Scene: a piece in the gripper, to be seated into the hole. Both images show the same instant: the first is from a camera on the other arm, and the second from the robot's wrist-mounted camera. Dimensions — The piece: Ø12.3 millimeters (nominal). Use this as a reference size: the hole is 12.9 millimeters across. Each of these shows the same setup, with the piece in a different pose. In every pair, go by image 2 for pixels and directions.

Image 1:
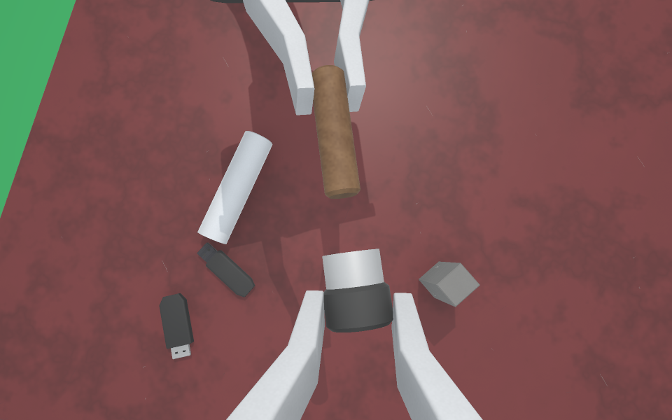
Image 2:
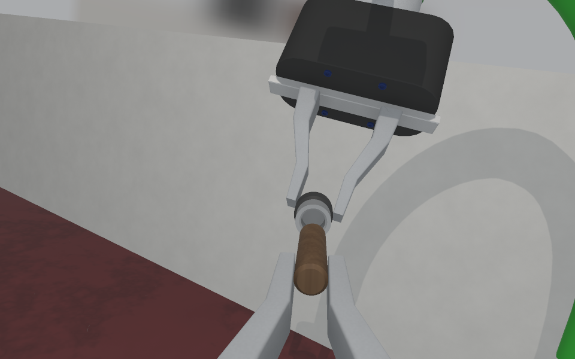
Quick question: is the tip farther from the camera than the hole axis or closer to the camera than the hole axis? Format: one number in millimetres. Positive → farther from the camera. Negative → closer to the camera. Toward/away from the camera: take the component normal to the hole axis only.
0.0
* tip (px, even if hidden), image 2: (312, 234)

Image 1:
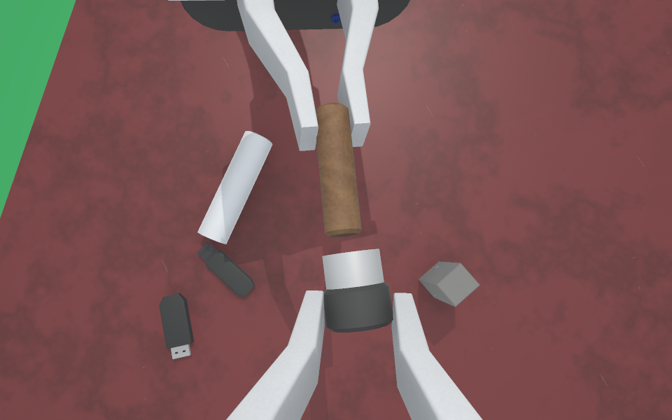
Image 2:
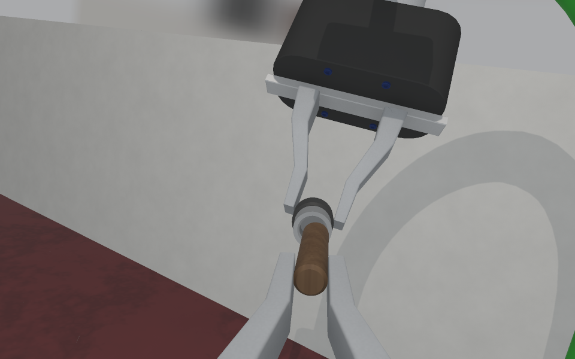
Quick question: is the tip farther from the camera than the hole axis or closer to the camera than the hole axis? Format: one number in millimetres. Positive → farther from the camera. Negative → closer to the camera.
-0.6
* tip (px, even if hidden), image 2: (315, 233)

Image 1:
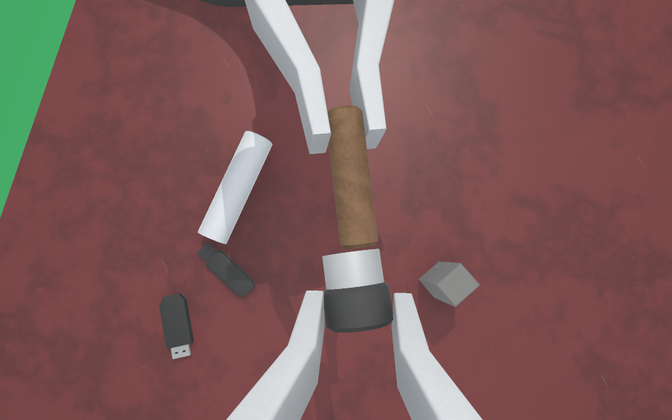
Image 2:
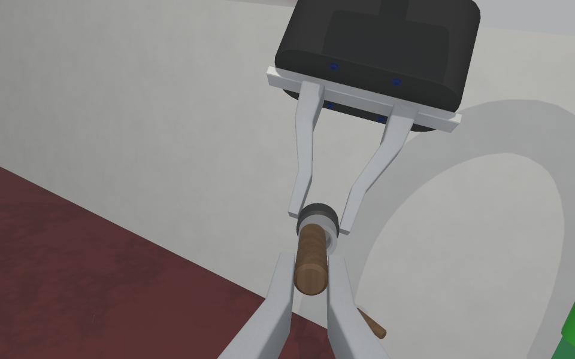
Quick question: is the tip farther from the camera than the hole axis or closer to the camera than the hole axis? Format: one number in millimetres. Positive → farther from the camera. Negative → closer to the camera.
-4.2
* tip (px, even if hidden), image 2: (312, 234)
